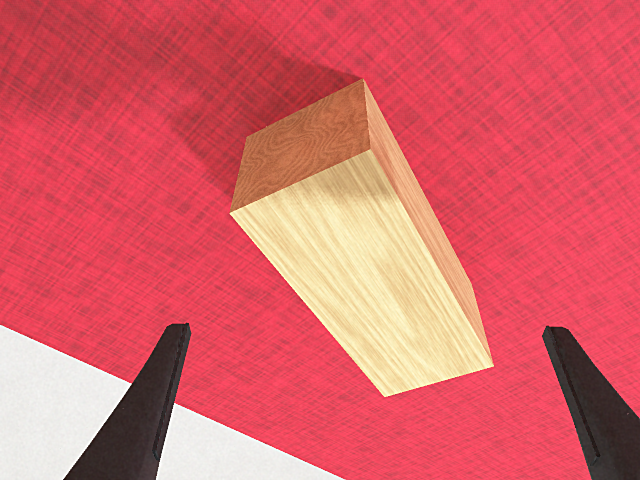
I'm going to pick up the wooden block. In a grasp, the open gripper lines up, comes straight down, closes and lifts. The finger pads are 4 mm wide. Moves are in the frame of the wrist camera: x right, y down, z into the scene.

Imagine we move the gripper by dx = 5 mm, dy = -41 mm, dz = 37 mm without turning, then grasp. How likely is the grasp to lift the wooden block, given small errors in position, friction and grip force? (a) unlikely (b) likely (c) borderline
a

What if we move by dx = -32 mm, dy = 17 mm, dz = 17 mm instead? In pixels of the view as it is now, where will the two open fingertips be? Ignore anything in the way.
(94, 375) and (408, 378)

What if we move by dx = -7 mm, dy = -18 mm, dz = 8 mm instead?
(170, 257) and (504, 259)

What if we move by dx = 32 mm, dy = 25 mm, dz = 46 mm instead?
(313, 378) and (579, 381)

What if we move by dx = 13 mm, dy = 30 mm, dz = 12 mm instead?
(247, 424) and (572, 428)
